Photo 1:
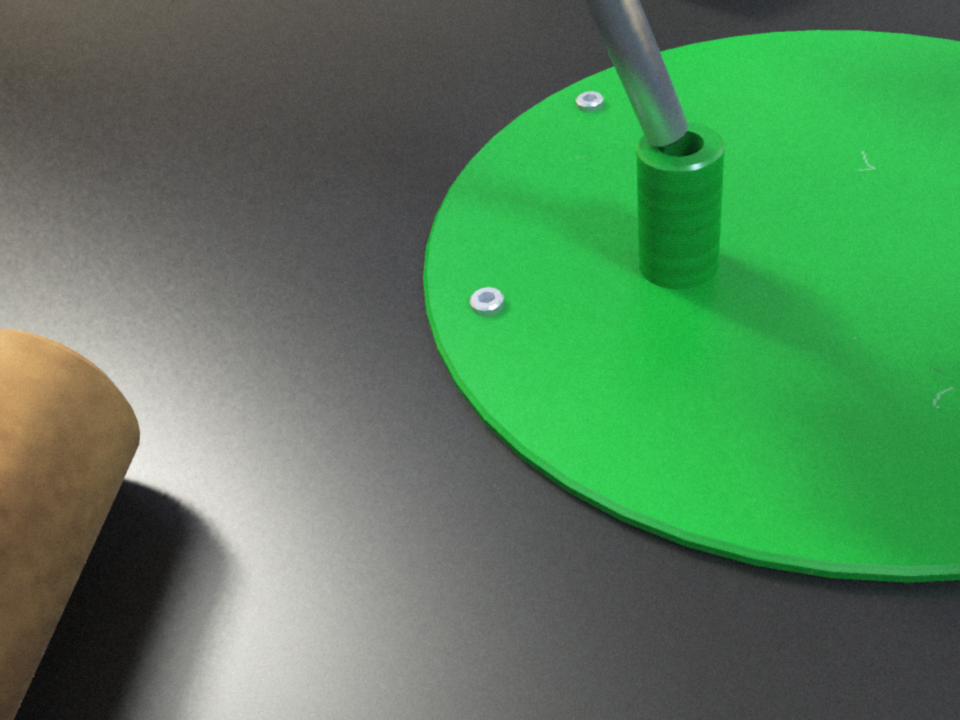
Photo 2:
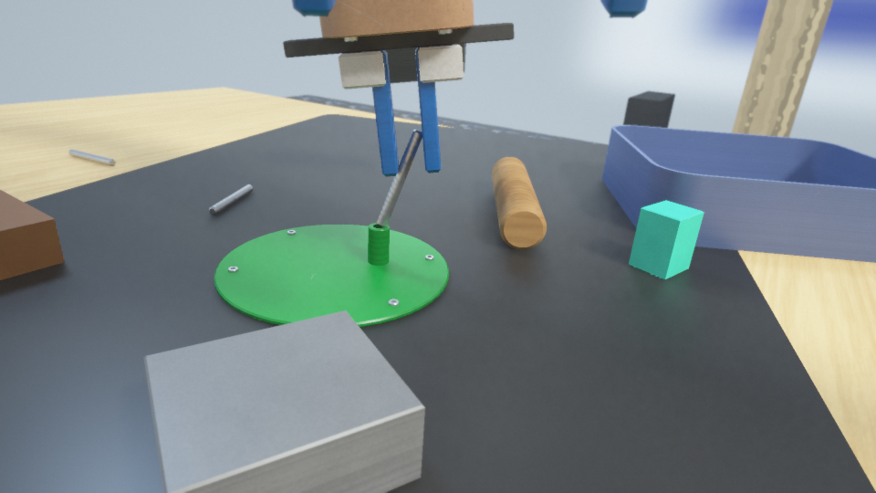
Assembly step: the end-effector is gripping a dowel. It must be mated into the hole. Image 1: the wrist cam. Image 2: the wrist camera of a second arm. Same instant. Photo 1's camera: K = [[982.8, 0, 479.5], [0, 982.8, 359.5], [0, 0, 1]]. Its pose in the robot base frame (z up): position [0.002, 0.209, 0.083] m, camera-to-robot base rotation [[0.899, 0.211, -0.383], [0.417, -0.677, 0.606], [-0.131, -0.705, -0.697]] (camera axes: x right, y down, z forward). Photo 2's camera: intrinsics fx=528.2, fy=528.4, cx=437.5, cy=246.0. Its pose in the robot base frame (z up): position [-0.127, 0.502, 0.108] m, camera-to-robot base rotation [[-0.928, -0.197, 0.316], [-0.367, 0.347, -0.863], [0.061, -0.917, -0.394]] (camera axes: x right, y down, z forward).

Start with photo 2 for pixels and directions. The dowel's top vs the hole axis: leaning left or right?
right
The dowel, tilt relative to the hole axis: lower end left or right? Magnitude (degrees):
left, 19°
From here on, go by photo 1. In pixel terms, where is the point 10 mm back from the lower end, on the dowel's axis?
[639, 64]
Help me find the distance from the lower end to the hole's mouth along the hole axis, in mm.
1 mm
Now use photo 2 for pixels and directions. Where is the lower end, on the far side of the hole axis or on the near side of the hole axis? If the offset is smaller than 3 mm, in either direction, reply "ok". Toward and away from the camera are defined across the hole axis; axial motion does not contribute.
ok
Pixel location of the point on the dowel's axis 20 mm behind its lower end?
[397, 185]
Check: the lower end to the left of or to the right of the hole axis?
right
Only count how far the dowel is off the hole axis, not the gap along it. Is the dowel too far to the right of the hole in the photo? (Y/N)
Y
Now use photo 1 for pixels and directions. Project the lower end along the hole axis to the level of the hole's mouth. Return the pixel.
[669, 142]
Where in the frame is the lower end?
[669, 136]
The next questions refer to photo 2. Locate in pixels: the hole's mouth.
[379, 226]
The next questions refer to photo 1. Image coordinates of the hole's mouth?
[680, 143]
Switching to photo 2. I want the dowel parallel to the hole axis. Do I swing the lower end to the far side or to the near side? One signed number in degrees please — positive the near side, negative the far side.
0
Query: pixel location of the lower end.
[381, 225]
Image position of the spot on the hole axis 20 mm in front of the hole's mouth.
[379, 183]
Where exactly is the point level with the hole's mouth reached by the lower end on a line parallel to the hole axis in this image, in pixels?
[381, 226]
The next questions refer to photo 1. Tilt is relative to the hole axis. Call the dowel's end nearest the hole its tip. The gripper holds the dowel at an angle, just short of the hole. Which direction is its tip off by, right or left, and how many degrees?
Right, 19 degrees
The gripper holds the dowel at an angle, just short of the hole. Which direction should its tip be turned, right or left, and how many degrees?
Left, 19 degrees
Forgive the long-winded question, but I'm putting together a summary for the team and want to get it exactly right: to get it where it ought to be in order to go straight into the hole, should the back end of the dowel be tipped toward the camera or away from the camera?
Away
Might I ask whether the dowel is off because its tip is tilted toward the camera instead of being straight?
No
